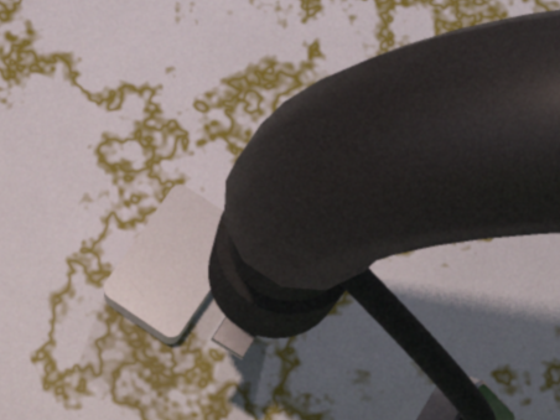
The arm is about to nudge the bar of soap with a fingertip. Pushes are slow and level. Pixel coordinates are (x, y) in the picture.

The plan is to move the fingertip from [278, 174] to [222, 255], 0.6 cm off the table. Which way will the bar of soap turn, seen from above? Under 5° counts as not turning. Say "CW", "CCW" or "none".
CW
